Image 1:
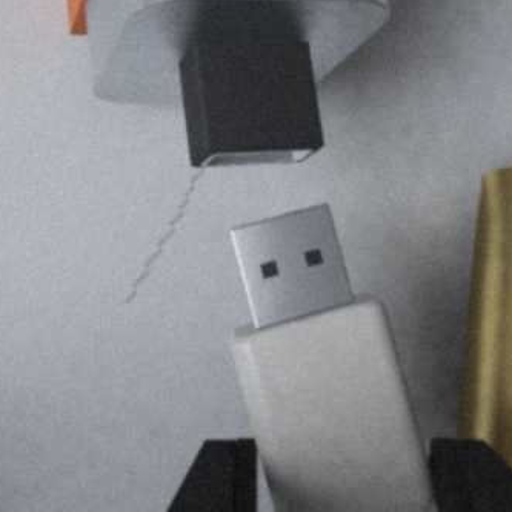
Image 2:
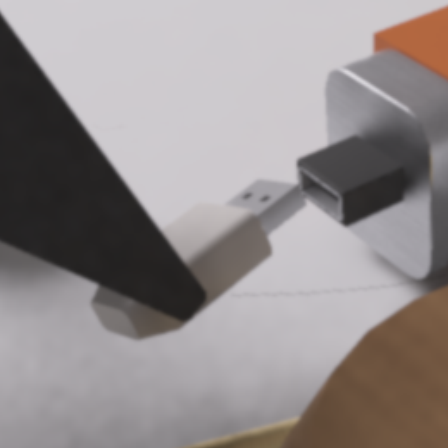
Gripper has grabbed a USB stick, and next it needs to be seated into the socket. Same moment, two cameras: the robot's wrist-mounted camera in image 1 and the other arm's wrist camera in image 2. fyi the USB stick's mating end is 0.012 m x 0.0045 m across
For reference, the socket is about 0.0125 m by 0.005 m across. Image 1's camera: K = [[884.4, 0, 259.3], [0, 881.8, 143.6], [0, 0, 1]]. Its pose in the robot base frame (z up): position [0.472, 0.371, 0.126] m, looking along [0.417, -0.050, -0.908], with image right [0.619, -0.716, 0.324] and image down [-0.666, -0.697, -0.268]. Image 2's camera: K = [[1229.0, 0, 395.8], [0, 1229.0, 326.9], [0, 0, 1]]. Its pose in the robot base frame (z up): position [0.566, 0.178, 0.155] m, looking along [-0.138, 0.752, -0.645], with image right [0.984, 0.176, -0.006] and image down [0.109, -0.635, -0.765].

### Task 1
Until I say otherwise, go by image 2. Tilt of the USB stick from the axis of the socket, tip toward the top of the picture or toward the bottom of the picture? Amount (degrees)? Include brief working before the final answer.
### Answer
Tip at (283, 191)
30 mm back along its center line: (161, 285)
If it were straight, that would be at (137, 253)
The difference has a component of 38.2 px toward the bottom of the picture
At about 5.92 px/mm, that's 38.2 / 5.92 = 6.5 mm
Its back end leans asin(6.5 / 30) = 13° that way, so its tip points toward the top of the picture
So: Up, 13 deg
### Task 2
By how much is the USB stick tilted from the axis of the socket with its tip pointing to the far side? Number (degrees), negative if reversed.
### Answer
4
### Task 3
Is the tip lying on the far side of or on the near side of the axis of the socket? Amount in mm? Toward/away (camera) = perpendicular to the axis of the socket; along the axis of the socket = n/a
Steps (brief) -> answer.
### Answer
Image 2: tip at (283, 191), socket at (320, 193)
Image 1: tip at (277, 215), socket at (257, 158)
Let g be the gap along the axis, d the offset away from image 2's camera, and s the offset downward in image 2
s ≈ -3.1 mm
In image 2 it looks 6.0 mm out along the axis: 0.88 g + 0.47 d = 6.0
In image 1 it looks 1.4 mm across the axis (right is positive): -0.95 d + 0.31 s = 1.4
Solving: g = 8.1 mm, d = -2.5 mm
So: Near side, 2.5 mm
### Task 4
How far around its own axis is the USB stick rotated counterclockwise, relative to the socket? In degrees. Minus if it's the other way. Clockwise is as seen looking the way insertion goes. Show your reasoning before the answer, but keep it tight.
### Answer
Across its tip, its midline runs from (278, 180) to (287, 201)
Matched to the socket, that would run from (280, 181) to (285, 200)
So it's rolled about 18° counterclockwise
So: 18
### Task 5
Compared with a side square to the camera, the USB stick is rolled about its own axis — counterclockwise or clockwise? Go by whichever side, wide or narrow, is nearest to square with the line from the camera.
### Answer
Clockwise
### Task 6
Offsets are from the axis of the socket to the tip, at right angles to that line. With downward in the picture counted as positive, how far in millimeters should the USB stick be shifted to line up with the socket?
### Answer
+3.1 mm
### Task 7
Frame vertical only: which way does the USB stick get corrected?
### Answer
Toward the bottom
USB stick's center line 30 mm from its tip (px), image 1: (344, 464)
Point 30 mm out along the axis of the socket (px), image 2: (181, 254)
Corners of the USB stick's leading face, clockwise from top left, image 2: (258, 177), (299, 183), (308, 204), (267, 198)
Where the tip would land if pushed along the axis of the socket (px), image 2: (319, 175)
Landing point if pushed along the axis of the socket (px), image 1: (268, 149)
